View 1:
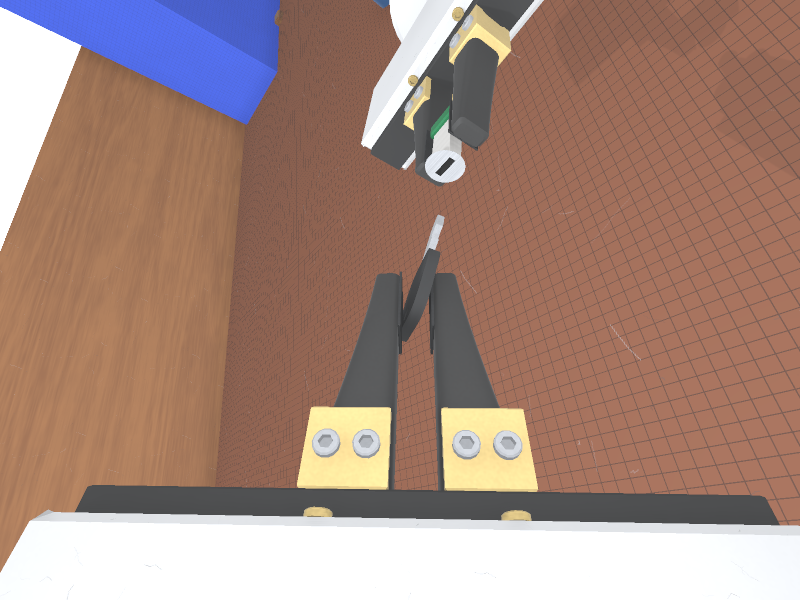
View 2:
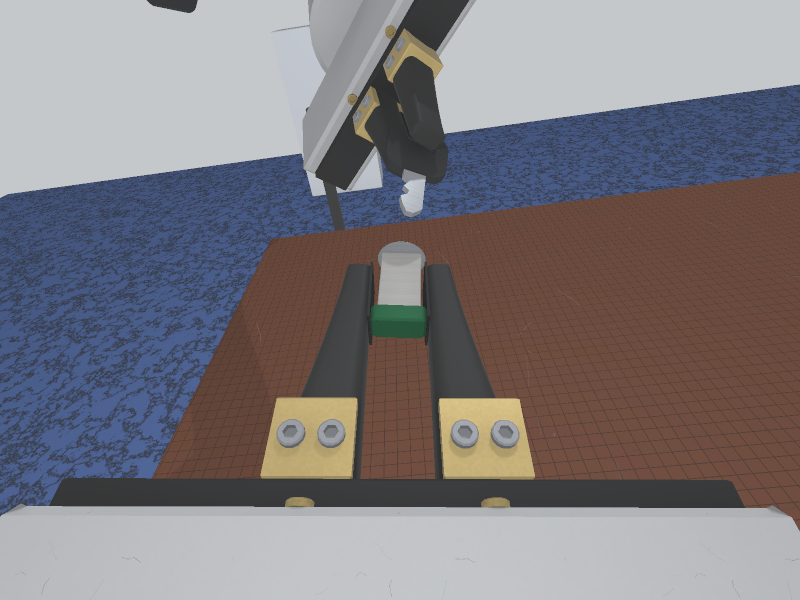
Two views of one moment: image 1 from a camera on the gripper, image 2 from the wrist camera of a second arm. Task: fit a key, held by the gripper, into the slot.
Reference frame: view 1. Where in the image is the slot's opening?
(445, 166)
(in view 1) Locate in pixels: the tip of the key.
(440, 218)
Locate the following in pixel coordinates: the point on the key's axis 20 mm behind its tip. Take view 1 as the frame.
(426, 264)
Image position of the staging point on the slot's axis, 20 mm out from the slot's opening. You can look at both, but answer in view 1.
(441, 207)
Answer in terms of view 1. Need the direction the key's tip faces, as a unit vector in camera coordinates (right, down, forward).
[0.26, -0.81, 0.52]
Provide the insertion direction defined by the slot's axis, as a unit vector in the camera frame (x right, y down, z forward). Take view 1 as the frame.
[0.11, -0.84, 0.53]
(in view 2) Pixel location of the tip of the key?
(408, 214)
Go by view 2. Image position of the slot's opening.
(401, 259)
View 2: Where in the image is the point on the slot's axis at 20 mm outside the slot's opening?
(403, 218)
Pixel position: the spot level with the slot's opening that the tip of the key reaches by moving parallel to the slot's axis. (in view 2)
(406, 261)
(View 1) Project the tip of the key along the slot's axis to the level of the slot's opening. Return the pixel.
(444, 170)
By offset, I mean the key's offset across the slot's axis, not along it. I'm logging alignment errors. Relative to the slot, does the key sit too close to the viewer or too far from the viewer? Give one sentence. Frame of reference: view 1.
It sits too far from the viewer.
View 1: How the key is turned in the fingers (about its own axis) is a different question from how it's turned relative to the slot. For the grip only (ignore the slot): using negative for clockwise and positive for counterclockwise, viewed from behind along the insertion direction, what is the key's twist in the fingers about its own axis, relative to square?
-16°
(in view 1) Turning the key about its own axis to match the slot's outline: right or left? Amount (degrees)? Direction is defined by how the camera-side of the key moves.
right, 18°
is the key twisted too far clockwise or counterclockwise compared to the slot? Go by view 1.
counterclockwise
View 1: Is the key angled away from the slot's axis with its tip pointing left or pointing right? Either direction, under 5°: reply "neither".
right
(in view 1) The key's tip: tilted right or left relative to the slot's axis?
right
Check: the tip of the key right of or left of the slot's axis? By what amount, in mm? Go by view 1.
0 mm
